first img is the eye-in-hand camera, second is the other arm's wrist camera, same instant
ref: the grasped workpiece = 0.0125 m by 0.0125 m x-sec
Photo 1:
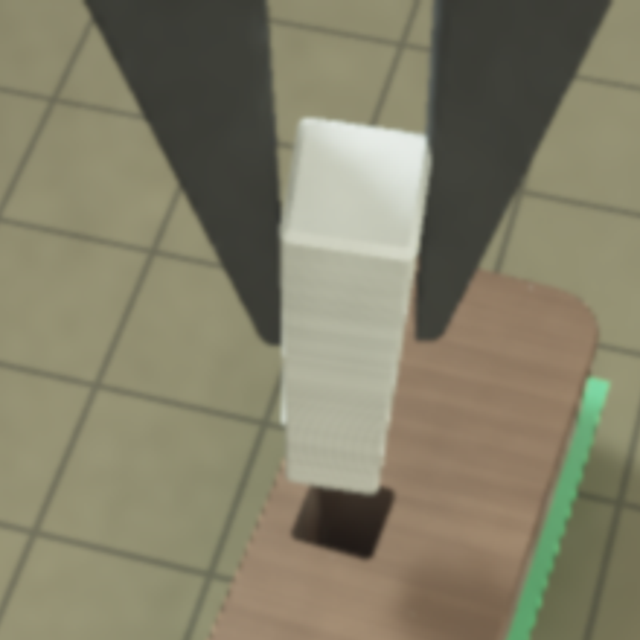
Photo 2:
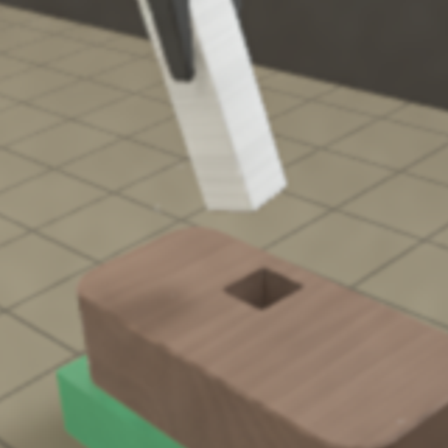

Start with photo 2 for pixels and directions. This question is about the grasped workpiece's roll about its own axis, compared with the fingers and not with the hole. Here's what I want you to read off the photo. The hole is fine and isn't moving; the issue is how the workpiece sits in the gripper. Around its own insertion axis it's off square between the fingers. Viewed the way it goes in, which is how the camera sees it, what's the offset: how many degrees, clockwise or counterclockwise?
10 degrees clockwise
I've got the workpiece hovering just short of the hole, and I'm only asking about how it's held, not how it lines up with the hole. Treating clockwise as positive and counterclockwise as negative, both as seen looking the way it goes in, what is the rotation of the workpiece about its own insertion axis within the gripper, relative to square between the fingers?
10°
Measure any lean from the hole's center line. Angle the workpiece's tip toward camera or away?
away
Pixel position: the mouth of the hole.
(262, 288)
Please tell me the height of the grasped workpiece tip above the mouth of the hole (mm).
20.1
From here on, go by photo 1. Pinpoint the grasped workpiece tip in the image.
(337, 446)
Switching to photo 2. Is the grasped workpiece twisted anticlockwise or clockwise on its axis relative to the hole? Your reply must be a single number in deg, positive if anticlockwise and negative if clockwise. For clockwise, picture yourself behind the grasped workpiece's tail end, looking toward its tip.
10
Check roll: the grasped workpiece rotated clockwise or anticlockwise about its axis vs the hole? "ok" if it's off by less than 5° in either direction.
Anticlockwise
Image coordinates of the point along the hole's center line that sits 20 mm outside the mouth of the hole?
(255, 203)
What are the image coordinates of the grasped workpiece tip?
(247, 199)
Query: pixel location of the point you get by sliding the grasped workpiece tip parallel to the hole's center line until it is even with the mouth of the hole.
(254, 284)
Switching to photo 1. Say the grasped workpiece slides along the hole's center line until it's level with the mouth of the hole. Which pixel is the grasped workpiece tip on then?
(339, 527)
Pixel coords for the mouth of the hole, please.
(343, 514)
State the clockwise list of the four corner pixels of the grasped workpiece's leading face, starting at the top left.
(303, 402), (383, 414), (371, 490), (290, 478)
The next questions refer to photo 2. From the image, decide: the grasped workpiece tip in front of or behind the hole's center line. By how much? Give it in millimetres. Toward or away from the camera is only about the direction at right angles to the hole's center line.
1.8 mm behind
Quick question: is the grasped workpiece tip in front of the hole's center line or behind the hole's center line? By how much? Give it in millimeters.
1.8 mm behind
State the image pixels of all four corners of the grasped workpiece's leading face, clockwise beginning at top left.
(211, 211), (242, 187), (283, 188), (252, 213)
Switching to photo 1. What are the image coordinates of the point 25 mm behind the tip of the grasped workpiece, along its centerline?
(344, 355)
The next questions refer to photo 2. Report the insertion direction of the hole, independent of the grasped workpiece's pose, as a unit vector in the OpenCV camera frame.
[0.10, 0.92, 0.38]
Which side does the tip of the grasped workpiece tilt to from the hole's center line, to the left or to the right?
Right
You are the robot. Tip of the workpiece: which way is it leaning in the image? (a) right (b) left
a
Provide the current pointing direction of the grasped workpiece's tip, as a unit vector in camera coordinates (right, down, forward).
[0.30, 0.91, 0.30]
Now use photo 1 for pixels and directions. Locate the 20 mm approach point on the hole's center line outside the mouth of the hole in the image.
(342, 432)
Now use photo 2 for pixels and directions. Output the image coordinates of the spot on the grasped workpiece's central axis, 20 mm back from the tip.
(219, 110)
